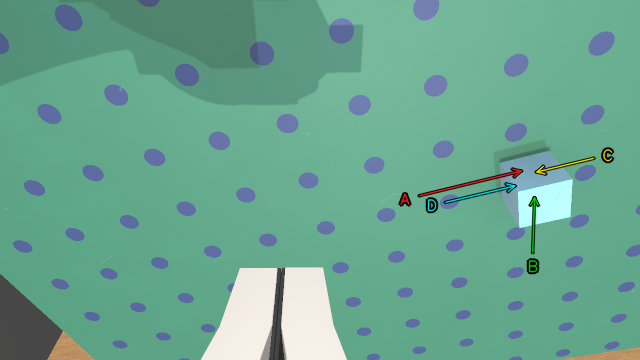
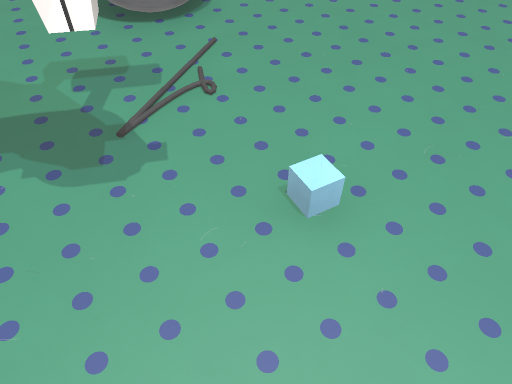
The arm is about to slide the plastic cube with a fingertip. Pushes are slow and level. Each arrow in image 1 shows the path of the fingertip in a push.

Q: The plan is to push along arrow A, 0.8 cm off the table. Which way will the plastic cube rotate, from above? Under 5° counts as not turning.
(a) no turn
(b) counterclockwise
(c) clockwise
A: c
